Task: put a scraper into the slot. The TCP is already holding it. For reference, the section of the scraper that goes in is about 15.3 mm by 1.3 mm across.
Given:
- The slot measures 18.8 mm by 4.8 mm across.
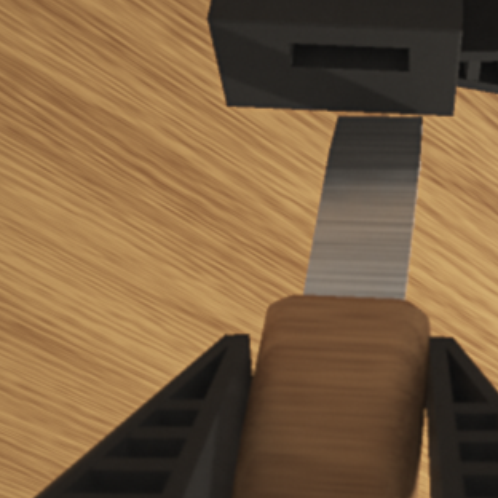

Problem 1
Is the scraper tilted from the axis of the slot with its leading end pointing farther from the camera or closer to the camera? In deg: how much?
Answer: 1° farther
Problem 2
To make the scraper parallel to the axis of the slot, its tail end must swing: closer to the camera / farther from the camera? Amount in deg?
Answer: 1° farther
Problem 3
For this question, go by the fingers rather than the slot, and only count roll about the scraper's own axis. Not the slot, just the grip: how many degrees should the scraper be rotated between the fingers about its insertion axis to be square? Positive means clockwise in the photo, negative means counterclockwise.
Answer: 5°
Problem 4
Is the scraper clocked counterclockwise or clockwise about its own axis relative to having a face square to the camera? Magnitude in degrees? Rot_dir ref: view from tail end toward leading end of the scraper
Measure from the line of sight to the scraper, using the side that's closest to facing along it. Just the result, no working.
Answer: 11° counterclockwise
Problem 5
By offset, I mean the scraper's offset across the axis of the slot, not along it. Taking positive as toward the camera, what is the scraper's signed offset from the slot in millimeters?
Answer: -12 mm
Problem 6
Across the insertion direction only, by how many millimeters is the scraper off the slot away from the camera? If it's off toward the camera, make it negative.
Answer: +12 mm
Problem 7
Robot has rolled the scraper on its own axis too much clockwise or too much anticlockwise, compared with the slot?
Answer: anticlockwise
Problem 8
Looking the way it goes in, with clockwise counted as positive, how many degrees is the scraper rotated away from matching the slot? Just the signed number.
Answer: -5
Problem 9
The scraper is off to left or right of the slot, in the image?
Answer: Right
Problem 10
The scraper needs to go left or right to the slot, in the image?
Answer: Left
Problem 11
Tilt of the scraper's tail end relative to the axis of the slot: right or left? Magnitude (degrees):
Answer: 3° left
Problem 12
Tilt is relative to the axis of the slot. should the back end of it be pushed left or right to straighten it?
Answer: right
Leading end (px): (380, 117)
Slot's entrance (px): (349, 57)
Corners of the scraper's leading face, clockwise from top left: (337, 115), (422, 116), (423, 119), (338, 118)
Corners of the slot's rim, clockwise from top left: (288, 43), (409, 48), (409, 71), (291, 66)
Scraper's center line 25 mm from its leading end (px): (363, 236)
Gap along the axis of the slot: 0 mm
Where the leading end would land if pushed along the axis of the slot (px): (380, 115)
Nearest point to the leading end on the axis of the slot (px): (349, 59)
